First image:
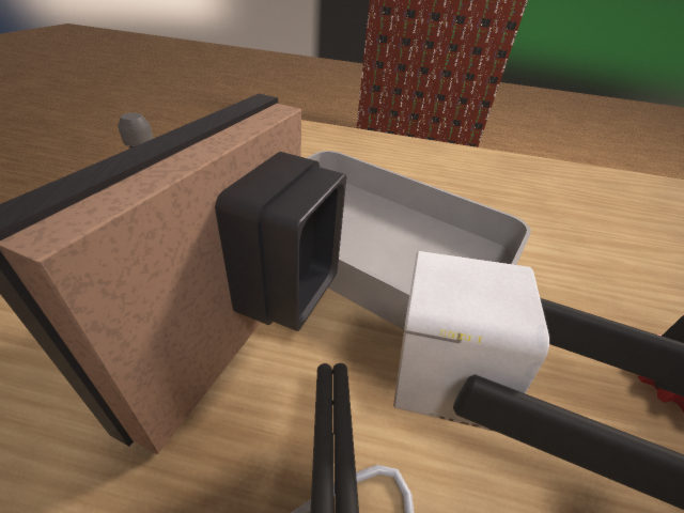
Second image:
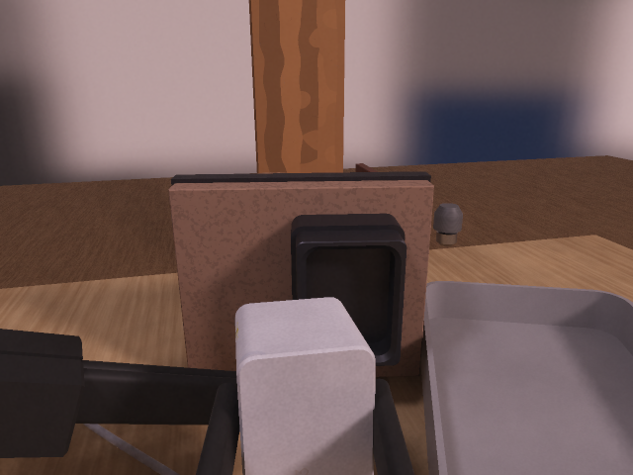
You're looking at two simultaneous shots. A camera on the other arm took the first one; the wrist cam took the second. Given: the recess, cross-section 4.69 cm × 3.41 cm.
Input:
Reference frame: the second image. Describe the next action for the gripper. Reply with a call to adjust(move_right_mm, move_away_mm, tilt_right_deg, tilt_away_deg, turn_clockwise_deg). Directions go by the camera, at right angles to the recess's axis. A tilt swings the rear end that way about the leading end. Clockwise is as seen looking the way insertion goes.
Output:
adjust(22.1, 2.2, -9, 5, 0)

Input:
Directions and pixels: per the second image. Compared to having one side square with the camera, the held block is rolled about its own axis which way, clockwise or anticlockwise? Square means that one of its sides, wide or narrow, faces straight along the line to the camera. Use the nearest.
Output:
Clockwise
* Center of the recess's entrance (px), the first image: (321, 254)
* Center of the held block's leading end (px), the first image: (404, 330)
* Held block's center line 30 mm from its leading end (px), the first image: (502, 348)
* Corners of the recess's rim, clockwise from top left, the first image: (343, 184), (335, 272), (301, 322), (302, 228)
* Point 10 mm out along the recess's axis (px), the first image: (345, 262)
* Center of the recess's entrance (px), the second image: (350, 307)
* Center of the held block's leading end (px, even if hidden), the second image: (291, 369)
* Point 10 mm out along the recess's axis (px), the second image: (353, 319)
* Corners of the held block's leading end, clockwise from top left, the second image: (236, 305), (341, 297), (341, 425), (244, 438)
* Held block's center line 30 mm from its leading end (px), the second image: (307, 428)
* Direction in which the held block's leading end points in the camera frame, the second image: [-0.18, -0.23, 0.96]
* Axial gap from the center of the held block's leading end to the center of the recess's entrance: 40.3 mm
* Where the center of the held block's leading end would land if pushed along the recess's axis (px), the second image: (293, 308)
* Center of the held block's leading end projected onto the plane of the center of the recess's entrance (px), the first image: (295, 289)
